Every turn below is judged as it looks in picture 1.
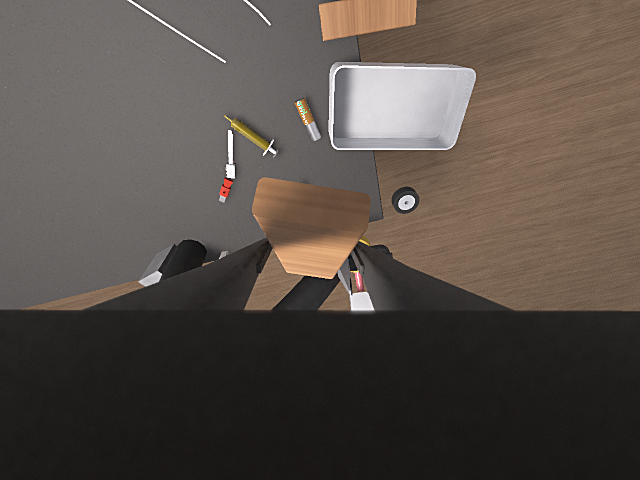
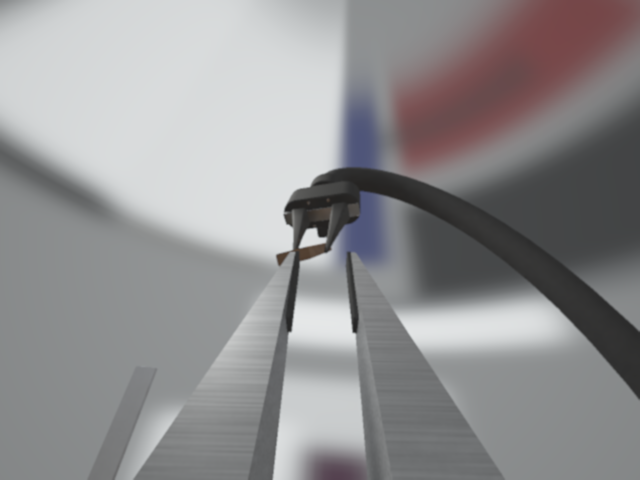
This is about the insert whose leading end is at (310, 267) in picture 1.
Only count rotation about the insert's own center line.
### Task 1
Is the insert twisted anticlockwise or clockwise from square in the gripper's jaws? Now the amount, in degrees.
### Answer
8° clockwise
